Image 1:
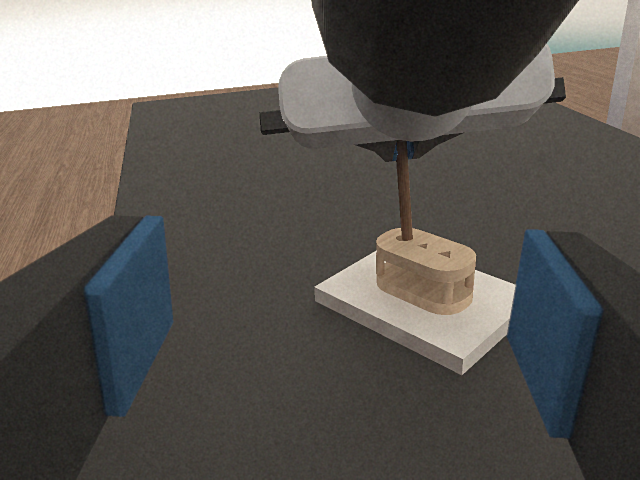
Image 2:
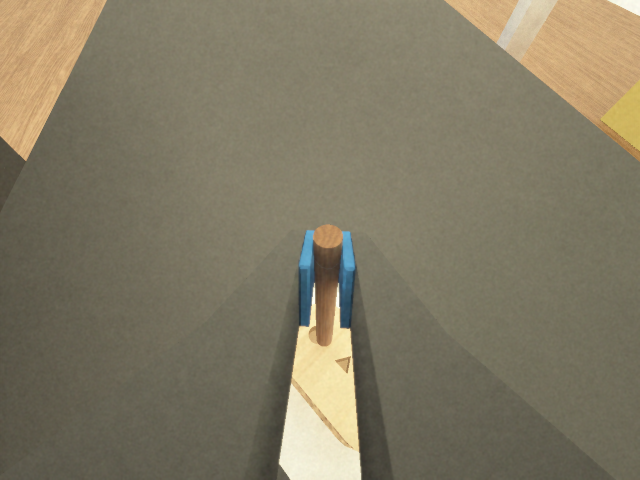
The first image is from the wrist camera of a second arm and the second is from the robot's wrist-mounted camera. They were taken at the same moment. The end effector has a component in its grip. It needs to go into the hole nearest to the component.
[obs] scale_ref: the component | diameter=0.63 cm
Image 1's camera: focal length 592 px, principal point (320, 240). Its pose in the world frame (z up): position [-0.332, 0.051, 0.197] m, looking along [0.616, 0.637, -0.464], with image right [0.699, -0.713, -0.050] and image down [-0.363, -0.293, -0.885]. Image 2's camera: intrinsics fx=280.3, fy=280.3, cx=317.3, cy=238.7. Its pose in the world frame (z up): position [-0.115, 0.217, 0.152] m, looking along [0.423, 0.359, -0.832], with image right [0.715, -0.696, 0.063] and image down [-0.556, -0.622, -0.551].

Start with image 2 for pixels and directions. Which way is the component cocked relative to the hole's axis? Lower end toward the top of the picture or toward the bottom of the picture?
Down
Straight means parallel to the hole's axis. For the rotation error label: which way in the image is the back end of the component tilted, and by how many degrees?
Left, 4°
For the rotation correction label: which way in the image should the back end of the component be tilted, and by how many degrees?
Right, 4°
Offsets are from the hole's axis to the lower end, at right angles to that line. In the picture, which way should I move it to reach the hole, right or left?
left
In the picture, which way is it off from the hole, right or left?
right
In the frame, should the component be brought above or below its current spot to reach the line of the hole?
Above
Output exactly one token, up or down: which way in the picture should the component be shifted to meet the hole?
up
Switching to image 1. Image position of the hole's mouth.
(402, 238)
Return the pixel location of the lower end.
(407, 238)
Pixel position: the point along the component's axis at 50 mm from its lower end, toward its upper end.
(401, 153)
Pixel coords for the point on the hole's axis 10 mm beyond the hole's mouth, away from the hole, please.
(402, 222)
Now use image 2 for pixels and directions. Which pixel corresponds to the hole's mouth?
(317, 334)
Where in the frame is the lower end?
(324, 338)
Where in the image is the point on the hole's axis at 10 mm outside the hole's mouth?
(319, 327)
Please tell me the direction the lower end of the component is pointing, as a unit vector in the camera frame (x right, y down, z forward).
[0.01, 0.61, 0.79]
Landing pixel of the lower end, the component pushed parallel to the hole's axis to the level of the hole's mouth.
(324, 338)
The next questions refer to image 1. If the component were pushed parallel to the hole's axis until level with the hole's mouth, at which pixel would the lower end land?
(407, 239)
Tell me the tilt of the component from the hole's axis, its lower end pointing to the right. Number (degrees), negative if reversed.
5
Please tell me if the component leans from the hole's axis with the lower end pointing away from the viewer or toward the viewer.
Toward
